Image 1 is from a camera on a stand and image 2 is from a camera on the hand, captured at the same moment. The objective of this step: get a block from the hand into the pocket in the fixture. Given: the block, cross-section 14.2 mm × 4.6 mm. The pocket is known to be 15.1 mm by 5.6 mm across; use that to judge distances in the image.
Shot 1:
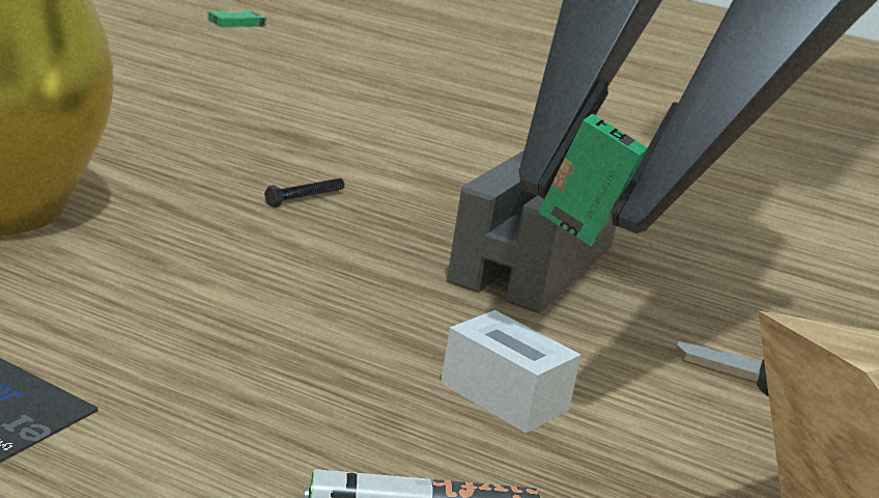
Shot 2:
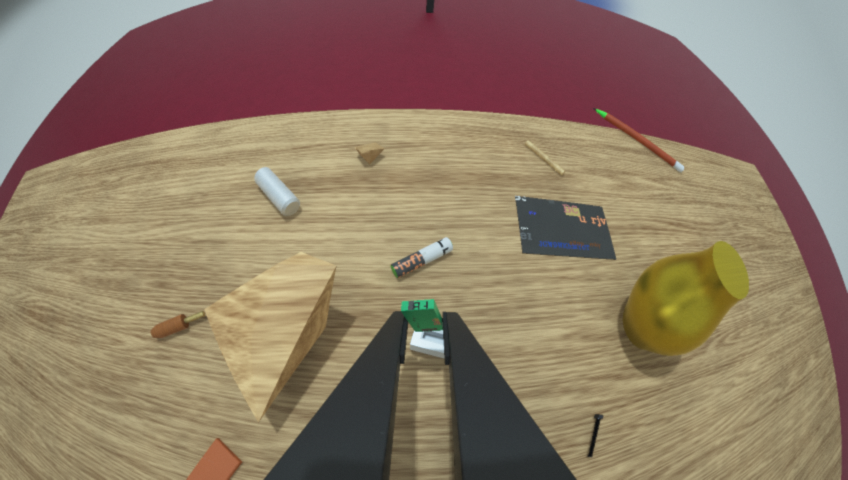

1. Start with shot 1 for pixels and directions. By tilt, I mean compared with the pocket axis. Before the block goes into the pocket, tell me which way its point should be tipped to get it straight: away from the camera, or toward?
Toward

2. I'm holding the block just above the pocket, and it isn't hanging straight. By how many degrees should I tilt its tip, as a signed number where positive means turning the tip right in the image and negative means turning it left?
13°

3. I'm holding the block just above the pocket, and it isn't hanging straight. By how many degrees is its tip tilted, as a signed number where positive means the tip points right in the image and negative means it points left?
-13°

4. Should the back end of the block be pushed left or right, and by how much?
Left, 13°

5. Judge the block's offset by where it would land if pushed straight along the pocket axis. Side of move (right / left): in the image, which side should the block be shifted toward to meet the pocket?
Left

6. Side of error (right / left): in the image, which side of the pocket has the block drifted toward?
Right

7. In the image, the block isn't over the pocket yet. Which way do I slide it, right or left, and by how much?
Left, 7 mm

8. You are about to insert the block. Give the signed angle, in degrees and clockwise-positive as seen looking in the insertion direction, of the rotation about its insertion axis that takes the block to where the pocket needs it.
+14°

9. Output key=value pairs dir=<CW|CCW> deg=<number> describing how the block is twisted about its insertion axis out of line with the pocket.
dir=CCW deg=14

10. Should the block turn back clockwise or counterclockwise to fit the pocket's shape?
clockwise
